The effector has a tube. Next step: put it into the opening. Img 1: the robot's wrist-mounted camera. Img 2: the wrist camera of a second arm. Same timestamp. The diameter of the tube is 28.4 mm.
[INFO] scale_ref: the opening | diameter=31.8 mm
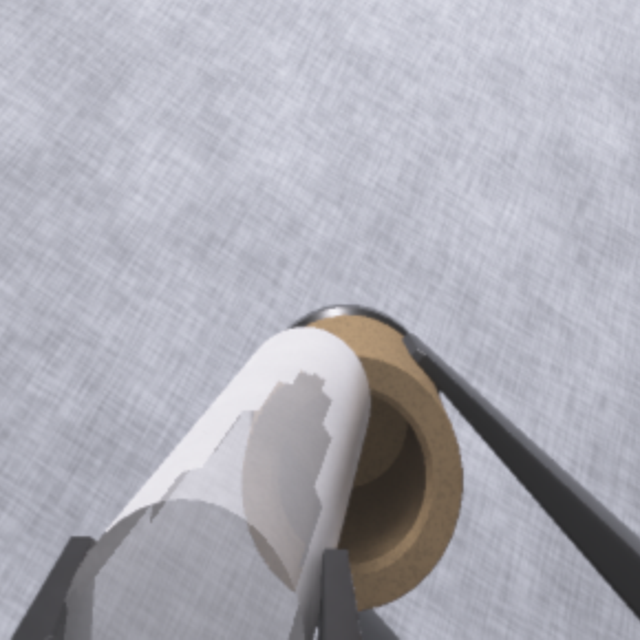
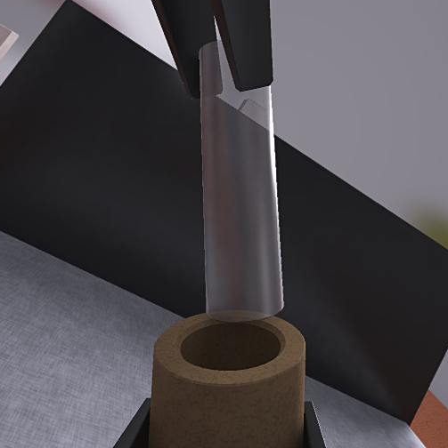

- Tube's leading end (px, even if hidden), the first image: (305, 399)
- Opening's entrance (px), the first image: (352, 478)
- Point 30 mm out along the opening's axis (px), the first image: (358, 537)
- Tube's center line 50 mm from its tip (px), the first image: (262, 483)
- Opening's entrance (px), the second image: (231, 339)
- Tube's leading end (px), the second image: (245, 310)
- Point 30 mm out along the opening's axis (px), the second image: (235, 244)
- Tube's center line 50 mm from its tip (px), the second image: (239, 175)
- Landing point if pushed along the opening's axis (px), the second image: (245, 315)
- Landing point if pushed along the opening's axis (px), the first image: (305, 396)

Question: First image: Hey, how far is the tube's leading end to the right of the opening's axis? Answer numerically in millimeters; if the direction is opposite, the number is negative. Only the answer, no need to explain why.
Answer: -9.7

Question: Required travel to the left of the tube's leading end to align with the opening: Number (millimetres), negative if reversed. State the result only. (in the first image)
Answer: -9.7

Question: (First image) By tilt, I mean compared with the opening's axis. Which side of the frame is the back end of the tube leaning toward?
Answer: Left

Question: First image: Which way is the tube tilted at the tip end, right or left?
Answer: Right

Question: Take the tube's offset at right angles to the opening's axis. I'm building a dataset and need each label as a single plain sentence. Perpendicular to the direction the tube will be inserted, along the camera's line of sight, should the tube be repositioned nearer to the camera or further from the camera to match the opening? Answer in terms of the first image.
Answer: It should be repositioned further from the camera.

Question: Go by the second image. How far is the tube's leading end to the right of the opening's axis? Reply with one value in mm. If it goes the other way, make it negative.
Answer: 4.4

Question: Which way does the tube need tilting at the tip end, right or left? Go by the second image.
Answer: Left

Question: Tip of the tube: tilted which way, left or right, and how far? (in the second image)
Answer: 4.9° to the right
